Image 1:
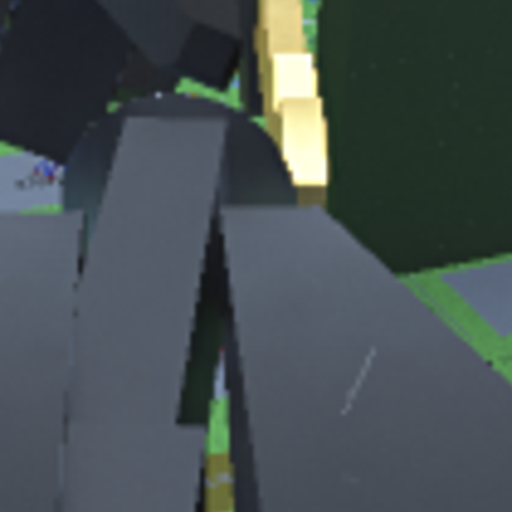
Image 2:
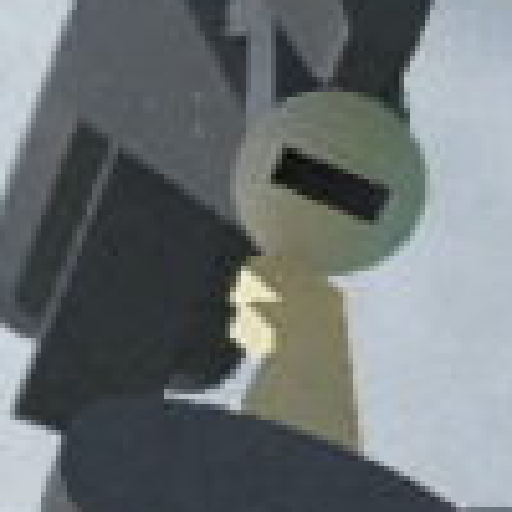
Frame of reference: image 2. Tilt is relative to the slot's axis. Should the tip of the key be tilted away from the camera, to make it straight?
No
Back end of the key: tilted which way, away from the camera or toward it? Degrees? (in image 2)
Toward the camera, 5.5°
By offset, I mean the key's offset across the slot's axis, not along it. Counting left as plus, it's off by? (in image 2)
3 mm
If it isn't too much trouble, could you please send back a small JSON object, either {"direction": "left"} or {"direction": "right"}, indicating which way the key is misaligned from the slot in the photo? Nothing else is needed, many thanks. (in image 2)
{"direction": "left"}
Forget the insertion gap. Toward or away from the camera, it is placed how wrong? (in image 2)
Too far away from the camera
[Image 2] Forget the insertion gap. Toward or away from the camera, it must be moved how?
Toward the camera
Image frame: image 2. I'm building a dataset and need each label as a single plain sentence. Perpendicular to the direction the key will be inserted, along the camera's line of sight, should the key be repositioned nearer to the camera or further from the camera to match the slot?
It should be repositioned nearer to the camera.
